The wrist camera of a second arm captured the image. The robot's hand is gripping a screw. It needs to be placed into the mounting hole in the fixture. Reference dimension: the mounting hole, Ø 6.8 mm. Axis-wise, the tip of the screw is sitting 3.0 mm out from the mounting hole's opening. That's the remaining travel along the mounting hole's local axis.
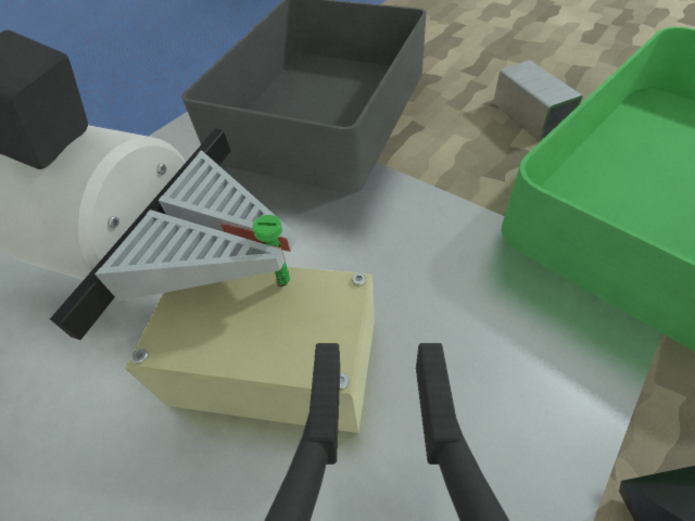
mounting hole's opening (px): (281, 281)
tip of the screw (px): (284, 279)
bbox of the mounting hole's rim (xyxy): [274, 275, 288, 287]
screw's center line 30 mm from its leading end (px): (270, 237)
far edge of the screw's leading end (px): (282, 275)
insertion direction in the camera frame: [0.06, 0.62, 0.78]
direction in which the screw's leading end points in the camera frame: [0.06, 0.62, 0.78]
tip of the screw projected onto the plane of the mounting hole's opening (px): (285, 283)
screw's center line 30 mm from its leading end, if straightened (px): (270, 237)
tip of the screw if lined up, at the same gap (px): (280, 277)
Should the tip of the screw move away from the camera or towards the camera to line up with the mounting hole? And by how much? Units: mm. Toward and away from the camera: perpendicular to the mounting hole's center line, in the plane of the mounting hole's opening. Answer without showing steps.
away, 2.0 mm
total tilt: 0°
